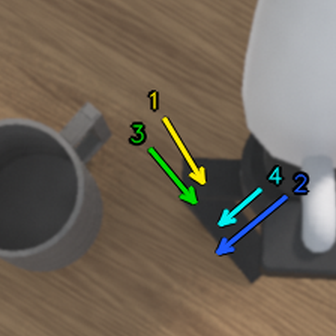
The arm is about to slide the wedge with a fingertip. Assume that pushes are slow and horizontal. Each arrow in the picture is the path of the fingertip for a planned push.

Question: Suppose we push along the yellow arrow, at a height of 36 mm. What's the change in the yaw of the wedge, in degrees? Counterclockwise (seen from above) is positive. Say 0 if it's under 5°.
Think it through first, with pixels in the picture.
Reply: The push goes from (165, 119) to (202, 182).
In the picture, it goes mostly down.
The center of mass is at (220, 215). Projected to the push's height, it's at (219, 210).
The push's line passes through the center of mass.
Pushing down, through the center of mass, slides it with almost no turn.
Answer: 0
